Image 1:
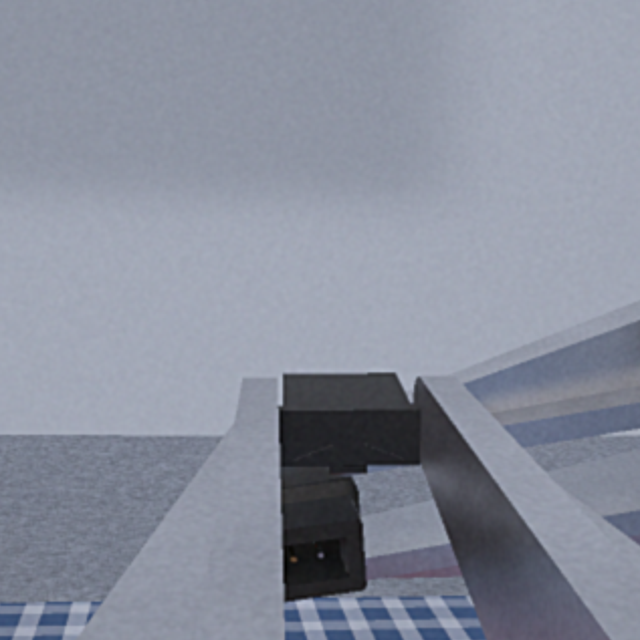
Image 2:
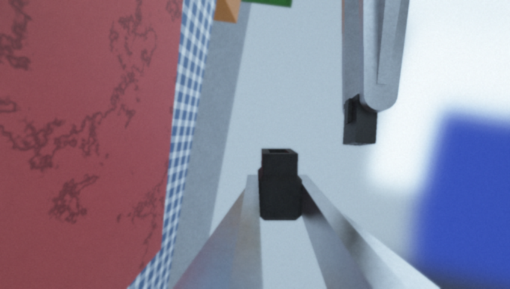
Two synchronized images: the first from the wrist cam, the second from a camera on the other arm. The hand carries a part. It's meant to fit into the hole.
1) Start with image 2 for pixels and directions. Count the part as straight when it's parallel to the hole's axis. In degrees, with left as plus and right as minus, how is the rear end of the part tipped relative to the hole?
-3°
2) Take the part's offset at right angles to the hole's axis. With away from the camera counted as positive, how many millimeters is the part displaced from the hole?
-1.2 mm
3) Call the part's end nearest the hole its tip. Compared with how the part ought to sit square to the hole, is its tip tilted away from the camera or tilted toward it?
Toward it
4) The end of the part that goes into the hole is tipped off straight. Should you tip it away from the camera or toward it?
away
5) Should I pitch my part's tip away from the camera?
Yes.
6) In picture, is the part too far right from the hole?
Yes
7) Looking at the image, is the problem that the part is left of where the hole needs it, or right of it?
It's right of it.
